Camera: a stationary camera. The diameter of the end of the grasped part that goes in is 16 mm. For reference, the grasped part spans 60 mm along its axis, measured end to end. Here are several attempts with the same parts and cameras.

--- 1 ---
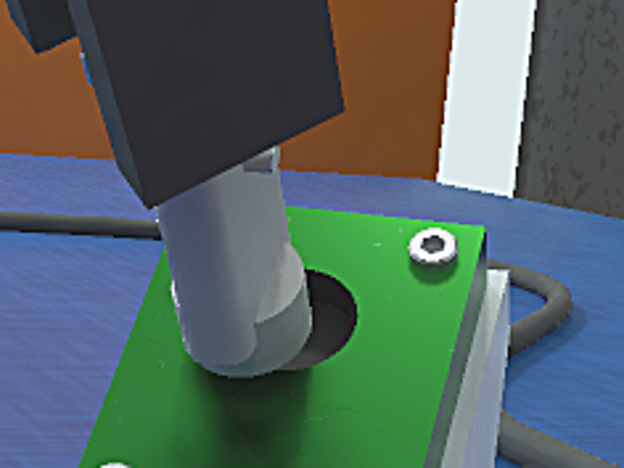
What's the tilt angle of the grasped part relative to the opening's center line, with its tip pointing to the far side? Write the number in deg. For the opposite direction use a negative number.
-3
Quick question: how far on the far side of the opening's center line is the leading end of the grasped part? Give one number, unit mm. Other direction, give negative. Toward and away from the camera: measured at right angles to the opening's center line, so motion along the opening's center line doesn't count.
-2
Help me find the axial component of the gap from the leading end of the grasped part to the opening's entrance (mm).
2 mm

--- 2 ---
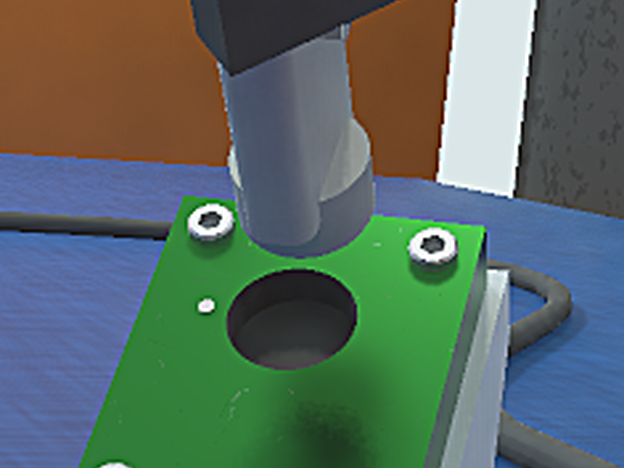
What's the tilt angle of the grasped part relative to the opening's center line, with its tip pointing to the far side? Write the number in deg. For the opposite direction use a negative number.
0
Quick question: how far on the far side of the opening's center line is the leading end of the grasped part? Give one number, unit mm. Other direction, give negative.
1
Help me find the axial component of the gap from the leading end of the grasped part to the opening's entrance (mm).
17 mm

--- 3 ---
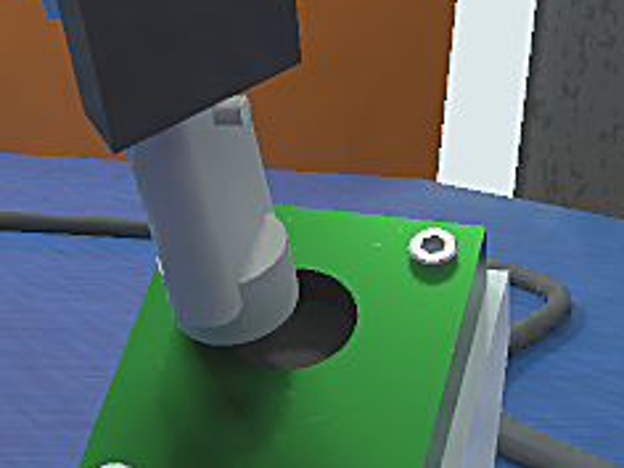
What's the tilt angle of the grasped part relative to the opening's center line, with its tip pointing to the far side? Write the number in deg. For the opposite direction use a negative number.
-10
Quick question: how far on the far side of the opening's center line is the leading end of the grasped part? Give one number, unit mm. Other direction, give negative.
3
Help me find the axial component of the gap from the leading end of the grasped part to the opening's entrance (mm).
2 mm

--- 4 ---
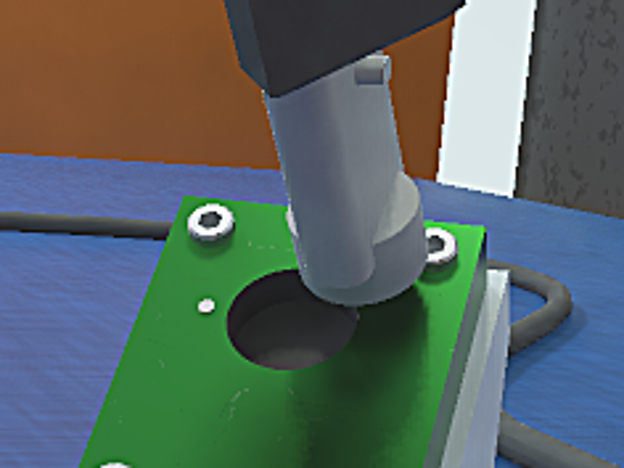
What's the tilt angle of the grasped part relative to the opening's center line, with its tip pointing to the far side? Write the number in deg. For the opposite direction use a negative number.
-8
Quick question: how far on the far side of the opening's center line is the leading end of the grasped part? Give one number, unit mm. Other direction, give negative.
4
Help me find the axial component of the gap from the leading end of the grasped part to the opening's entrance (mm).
4 mm

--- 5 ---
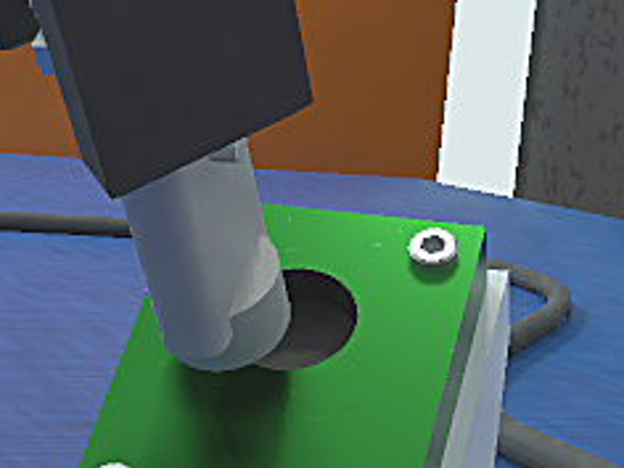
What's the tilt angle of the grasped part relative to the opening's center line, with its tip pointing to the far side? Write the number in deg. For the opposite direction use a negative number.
-4
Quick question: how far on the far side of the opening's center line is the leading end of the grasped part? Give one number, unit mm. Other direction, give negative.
-2
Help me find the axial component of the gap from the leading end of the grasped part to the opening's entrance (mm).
4 mm

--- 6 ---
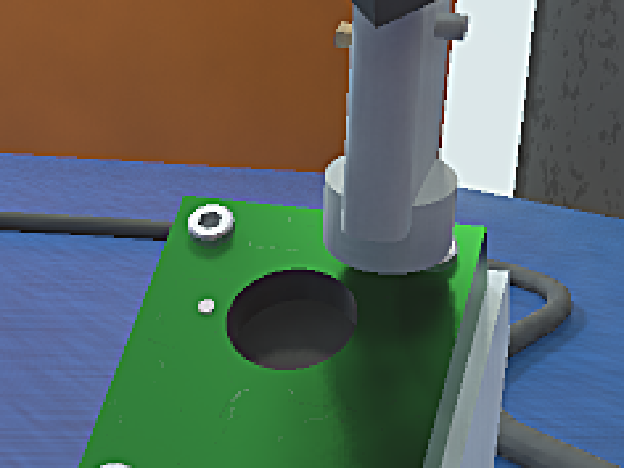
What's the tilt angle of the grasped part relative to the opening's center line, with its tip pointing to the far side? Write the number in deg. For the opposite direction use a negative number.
-19
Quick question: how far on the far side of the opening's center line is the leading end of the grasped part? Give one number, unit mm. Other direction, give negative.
6
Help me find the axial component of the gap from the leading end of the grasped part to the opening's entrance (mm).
5 mm

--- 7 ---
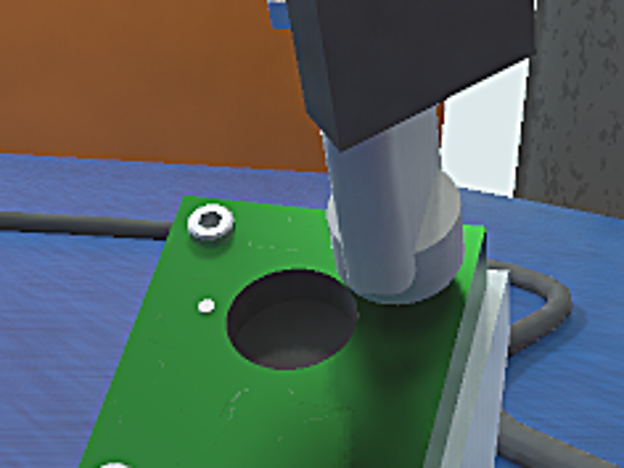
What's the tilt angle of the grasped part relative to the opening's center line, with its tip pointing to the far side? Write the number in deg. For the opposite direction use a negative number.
0
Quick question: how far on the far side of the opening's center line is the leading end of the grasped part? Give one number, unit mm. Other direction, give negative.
5
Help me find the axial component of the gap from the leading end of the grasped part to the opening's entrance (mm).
3 mm
